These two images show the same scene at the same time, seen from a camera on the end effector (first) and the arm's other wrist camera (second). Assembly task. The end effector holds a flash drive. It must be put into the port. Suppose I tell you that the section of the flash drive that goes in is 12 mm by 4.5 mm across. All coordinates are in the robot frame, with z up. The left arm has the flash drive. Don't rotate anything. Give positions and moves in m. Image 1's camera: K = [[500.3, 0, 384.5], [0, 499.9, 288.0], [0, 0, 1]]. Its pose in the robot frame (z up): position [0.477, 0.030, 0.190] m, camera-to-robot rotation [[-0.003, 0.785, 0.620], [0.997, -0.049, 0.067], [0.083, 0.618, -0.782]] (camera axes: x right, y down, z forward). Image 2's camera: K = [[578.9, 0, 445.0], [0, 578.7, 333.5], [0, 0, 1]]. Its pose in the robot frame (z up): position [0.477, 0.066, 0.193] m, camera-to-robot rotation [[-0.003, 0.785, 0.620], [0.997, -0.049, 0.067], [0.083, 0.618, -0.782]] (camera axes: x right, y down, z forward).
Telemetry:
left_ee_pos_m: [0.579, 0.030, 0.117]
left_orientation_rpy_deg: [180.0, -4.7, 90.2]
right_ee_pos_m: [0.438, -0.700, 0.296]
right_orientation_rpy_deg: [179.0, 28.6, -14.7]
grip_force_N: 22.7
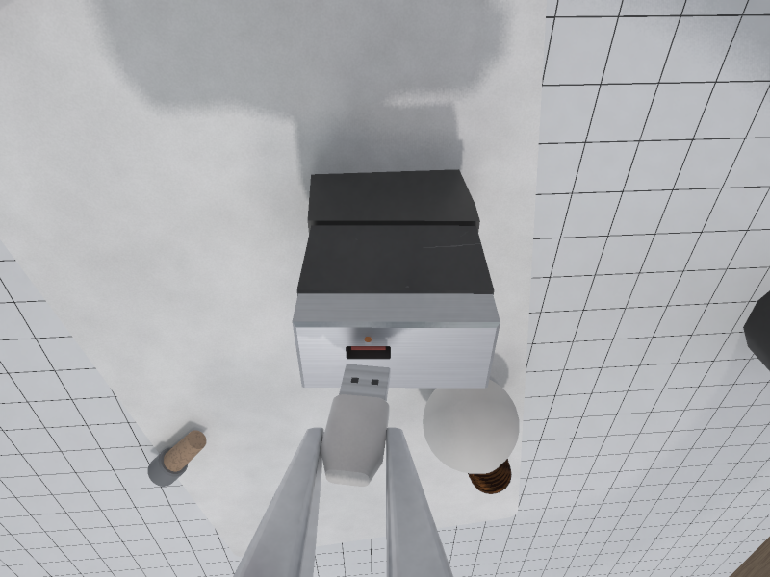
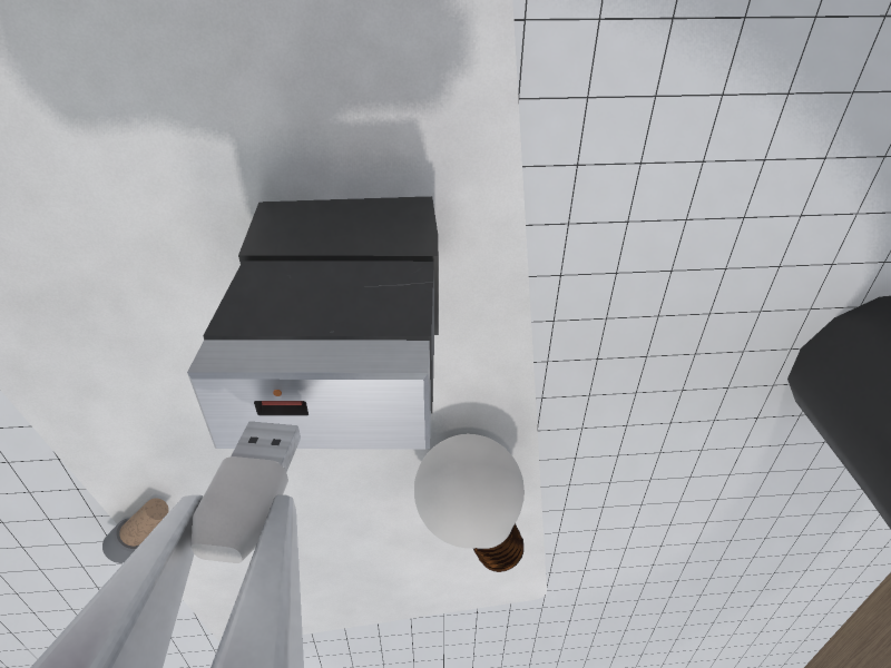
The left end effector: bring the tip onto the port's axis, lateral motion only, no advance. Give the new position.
[0.579, 0.030, 0.117]
